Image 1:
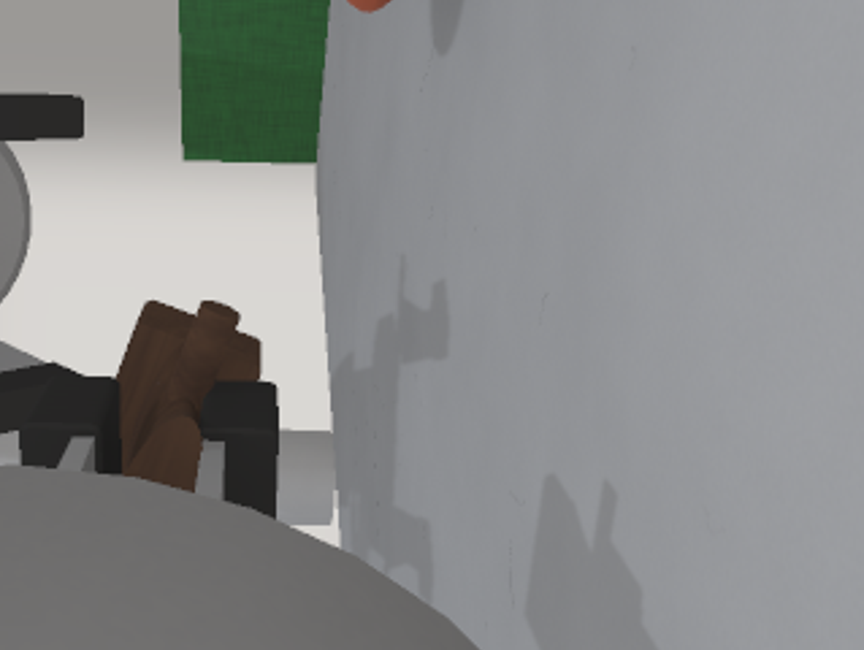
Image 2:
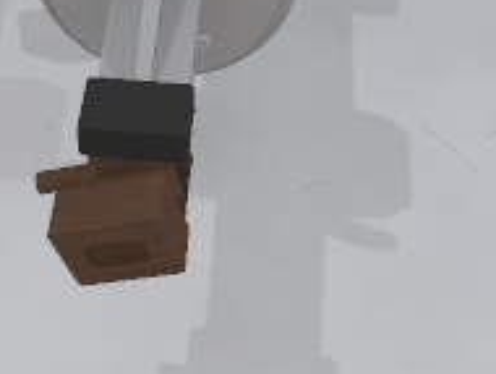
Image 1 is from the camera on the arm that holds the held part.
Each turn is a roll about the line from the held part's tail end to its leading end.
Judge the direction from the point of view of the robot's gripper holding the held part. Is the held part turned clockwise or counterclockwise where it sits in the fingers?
clockwise
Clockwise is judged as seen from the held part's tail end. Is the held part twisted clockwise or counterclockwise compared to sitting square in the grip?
clockwise
